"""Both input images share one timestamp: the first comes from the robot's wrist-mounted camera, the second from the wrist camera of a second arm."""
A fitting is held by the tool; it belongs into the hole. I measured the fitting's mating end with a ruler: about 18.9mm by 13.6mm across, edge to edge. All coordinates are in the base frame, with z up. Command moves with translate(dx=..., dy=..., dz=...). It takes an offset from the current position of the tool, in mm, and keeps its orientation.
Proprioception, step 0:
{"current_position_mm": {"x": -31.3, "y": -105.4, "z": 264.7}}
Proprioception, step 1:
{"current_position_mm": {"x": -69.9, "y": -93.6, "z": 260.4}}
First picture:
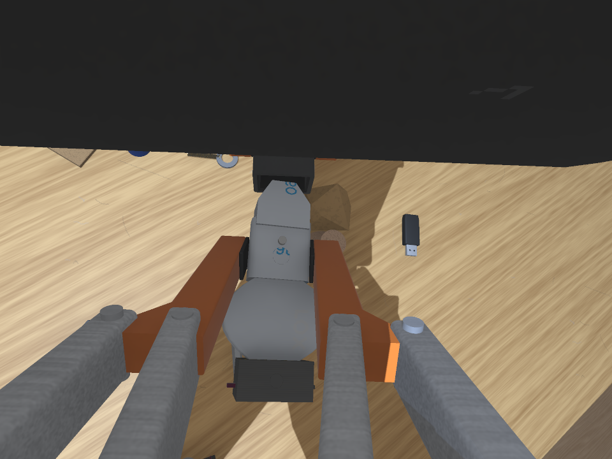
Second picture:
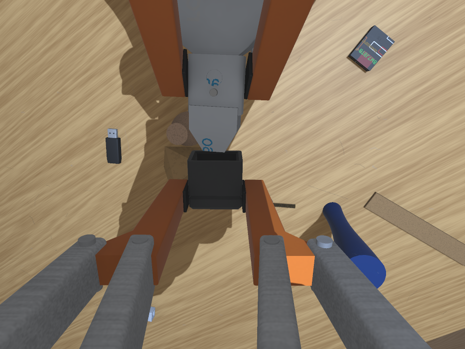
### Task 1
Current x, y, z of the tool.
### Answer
{"x": -69.9, "y": -93.6, "z": 260.4}
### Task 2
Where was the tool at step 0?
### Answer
{"x": -31.3, "y": -105.4, "z": 264.7}
